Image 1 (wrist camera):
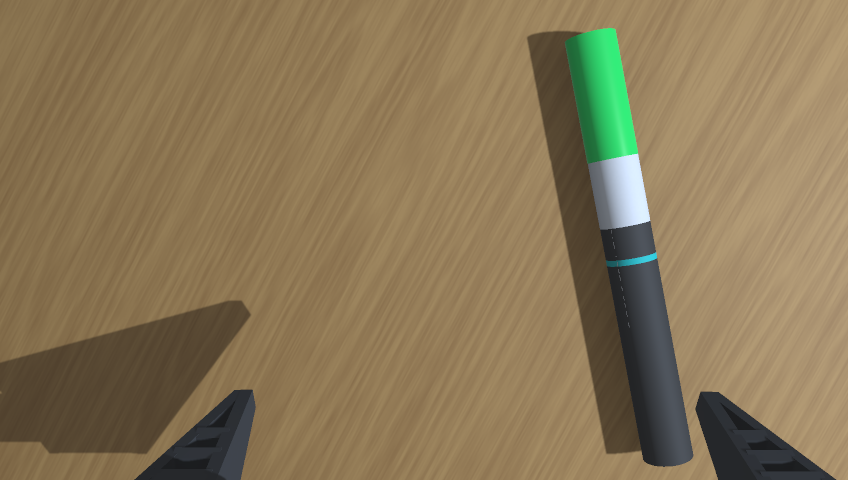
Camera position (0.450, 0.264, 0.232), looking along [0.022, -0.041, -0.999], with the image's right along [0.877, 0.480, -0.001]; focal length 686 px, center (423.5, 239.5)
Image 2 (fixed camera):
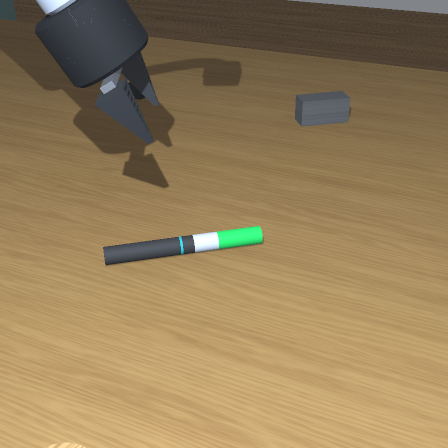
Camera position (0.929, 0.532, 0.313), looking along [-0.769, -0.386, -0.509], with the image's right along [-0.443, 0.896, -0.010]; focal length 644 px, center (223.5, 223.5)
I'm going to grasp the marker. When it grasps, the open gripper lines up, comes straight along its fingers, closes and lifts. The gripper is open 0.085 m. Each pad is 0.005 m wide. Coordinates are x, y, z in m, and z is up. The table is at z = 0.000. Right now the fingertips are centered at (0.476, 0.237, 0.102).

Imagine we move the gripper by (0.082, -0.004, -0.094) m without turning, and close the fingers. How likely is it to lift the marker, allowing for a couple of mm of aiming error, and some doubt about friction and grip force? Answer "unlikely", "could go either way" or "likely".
likely

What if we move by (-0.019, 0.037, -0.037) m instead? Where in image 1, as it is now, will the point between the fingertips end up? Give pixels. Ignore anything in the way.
(468, 185)

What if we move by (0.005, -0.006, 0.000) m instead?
(481, 438)
